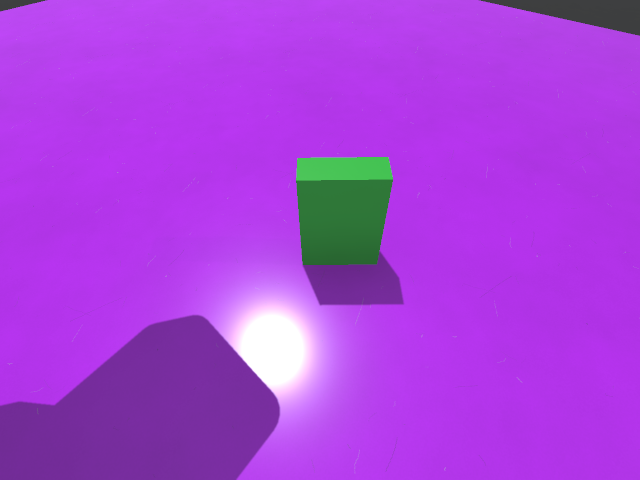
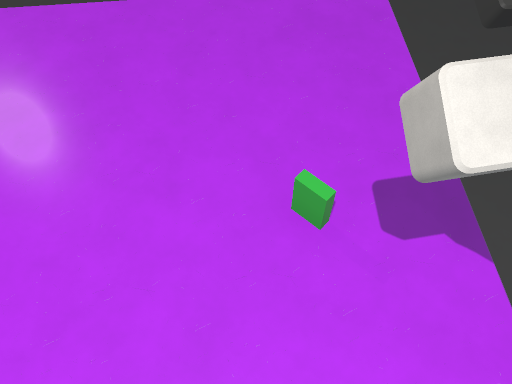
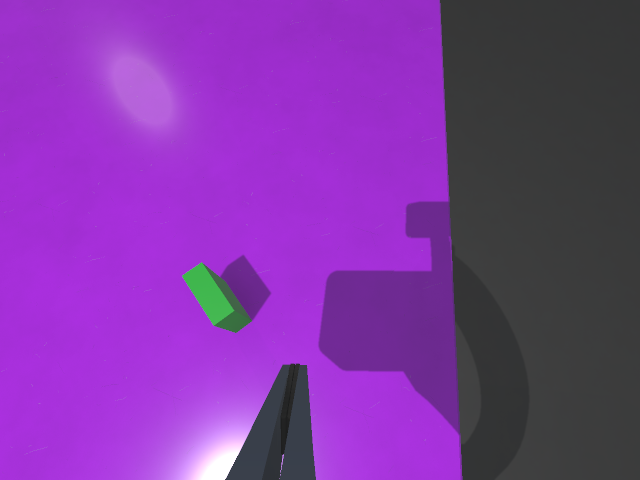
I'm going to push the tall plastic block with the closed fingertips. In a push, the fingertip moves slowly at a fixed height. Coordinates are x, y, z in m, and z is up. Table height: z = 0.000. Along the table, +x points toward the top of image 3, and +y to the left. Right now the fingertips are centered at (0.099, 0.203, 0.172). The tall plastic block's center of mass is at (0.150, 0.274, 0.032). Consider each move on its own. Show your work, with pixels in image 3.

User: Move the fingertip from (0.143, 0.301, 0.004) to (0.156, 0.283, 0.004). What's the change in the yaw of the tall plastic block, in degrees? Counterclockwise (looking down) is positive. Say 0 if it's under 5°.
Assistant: Center of mass: (220, 300)
Path: (198, 314) to (220, 299)
Looking along the push, its line passes 0.010 m left of the center of mass.
Pushing on the left turns it clockwise.
Answer: -23

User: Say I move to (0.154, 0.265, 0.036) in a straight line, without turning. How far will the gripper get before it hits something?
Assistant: Path of the gripper's tip: (295, 378) to (231, 295)
Height above the table: 0.172 m to 0.036 m
After 0.124 m, a finger hits the tall plastic block at (233, 310).
Answer: About 0.124 m
